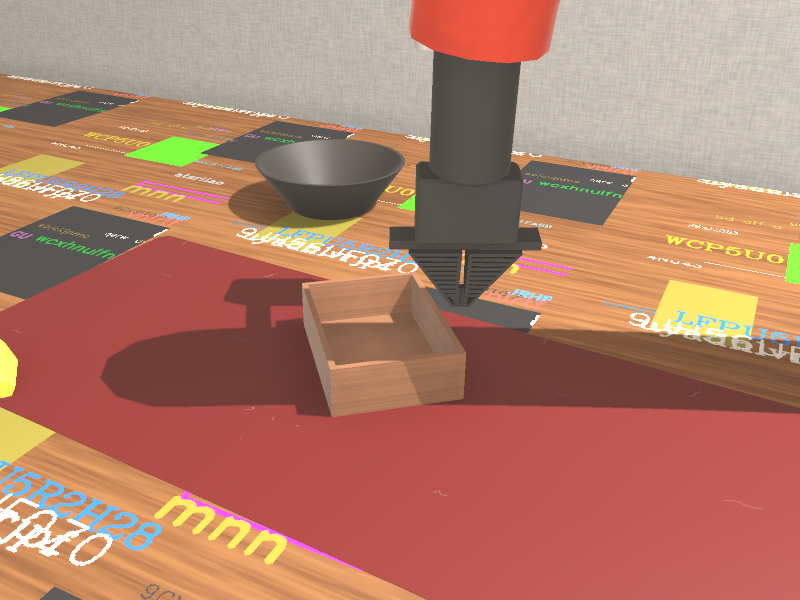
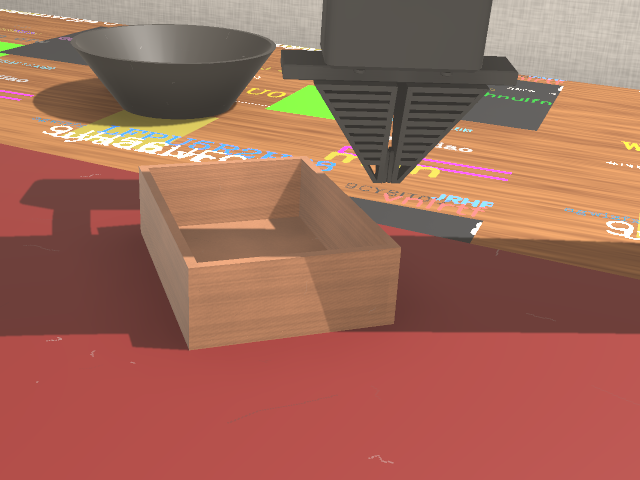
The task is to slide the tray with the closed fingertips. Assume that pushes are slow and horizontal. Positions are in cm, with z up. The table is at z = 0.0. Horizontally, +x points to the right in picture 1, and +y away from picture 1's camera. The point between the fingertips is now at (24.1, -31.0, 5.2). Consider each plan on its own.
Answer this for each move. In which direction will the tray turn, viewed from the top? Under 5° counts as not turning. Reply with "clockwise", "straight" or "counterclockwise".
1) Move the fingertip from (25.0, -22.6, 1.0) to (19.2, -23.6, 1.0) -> counterclockwise
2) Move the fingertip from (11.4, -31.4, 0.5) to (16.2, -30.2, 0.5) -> straight
